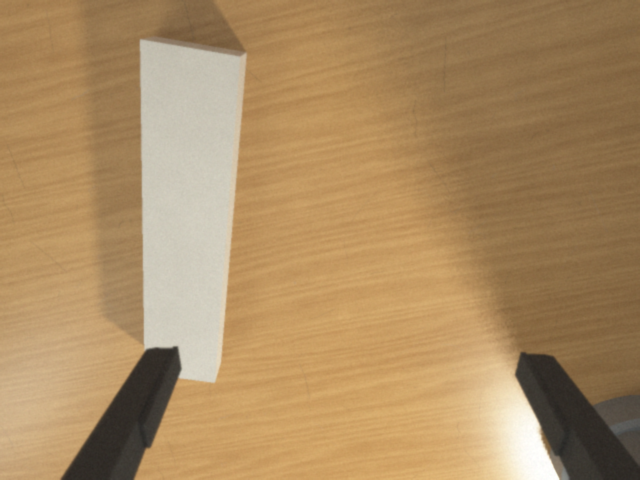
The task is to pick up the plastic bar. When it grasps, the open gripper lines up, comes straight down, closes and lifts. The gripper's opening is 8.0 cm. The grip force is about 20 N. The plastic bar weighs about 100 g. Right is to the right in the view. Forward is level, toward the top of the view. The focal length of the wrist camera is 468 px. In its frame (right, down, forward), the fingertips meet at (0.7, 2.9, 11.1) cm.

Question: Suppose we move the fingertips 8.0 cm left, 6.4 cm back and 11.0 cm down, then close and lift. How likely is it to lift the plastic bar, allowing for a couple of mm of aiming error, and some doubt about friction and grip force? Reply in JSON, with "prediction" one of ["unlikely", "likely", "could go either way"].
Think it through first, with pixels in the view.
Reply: Open fingertips: (102, 307) and (258, 309)
Their height above the table: 1.9 cm
Way in: clear.
Between the pads: nothing. They close 0.2 cm short of it.
Answer: {"prediction": "unlikely"}

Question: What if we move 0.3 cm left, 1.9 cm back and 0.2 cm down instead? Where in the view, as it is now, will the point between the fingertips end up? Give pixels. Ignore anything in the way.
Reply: (334, 411)

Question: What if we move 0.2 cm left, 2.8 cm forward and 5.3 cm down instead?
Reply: (337, 175)
